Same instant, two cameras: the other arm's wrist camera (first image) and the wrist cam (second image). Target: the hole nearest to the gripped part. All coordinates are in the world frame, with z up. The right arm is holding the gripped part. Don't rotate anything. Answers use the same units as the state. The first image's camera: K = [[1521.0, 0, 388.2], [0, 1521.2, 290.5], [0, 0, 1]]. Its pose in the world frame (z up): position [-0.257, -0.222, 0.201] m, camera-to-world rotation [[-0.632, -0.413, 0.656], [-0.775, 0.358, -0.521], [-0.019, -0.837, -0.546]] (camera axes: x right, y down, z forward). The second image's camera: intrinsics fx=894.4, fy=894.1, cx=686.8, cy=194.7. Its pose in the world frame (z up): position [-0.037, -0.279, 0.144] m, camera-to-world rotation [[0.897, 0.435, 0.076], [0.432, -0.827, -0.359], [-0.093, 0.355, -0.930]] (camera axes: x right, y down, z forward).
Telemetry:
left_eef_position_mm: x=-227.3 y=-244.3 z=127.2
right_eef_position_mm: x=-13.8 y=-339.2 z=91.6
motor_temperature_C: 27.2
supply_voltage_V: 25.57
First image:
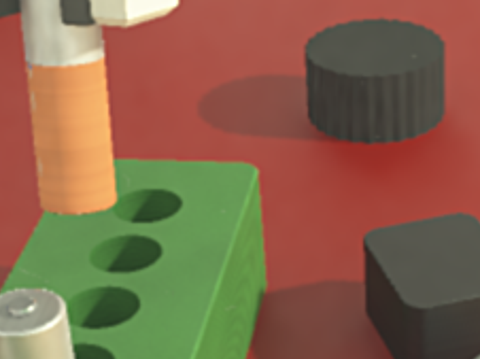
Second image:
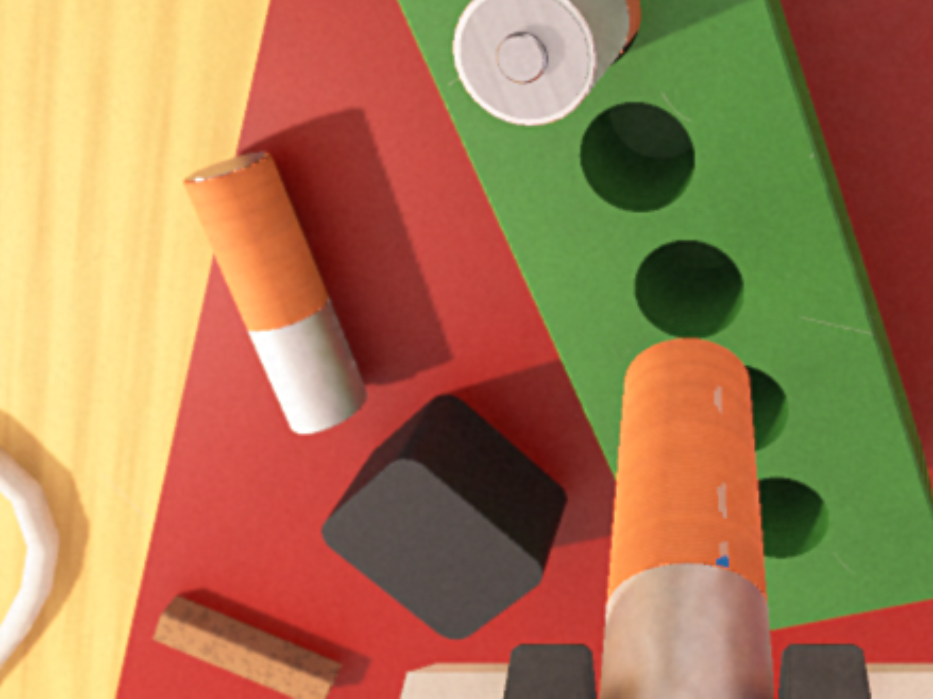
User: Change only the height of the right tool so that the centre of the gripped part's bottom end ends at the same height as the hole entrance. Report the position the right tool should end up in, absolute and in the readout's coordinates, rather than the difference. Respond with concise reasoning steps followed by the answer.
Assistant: Now at x=-13.8 y=-339.2 z=91.6
Move by x=0.0 y=0.0 z=-23.4
x: -13.8 + 0.0 = -13.8
y: -339.2 + 0.0 = -339.2
z: 91.6 - 23.4 = 68.2
Answer: x=-13.8 y=-339.2 z=68.2

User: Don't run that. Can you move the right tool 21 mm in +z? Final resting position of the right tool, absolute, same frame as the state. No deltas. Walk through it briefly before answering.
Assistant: Now at x=-13.8 y=-339.2 z=91.6
Move by x=0.0 y=0.0 z=21.0
x: -13.8 + 0.0 = -13.8
y: -339.2 + 0.0 = -339.2
z: 91.6 + 21.0 = 112.6
Answer: x=-13.8 y=-339.2 z=112.6
